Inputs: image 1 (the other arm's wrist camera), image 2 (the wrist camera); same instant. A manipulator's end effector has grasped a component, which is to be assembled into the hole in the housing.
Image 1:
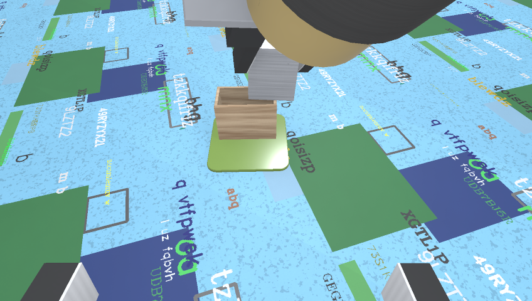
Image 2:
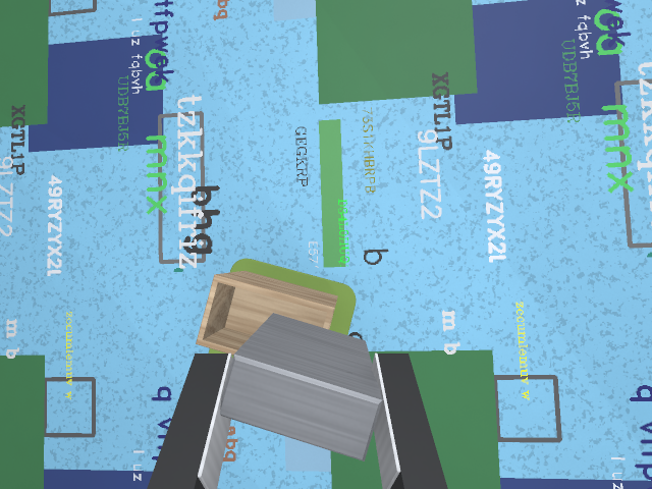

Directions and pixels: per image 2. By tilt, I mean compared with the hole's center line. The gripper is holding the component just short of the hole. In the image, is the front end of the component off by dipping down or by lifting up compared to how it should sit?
up

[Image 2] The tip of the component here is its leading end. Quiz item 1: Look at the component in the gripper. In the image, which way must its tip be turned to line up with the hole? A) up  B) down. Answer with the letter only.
B

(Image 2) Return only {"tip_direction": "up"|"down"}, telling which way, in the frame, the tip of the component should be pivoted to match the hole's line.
{"tip_direction": "down"}

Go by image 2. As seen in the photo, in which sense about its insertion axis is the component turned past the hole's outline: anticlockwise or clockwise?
clockwise

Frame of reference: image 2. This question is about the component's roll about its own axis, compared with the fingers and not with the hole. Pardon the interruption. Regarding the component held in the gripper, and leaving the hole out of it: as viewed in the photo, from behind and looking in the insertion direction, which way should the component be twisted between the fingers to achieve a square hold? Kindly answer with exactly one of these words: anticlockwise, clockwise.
anticlockwise

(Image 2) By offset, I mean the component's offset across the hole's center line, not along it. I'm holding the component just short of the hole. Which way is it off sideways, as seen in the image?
Right.

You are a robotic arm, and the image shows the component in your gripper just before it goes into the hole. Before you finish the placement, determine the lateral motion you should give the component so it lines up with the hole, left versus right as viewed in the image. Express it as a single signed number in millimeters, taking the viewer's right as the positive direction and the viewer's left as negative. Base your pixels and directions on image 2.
-18.0 mm

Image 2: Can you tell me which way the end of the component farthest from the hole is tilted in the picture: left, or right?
Right

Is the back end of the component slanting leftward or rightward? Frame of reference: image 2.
It slants rightward.

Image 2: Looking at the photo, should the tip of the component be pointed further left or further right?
It should be pointed further right.

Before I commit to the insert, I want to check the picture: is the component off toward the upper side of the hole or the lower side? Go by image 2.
It's off toward the lower side in the picture.
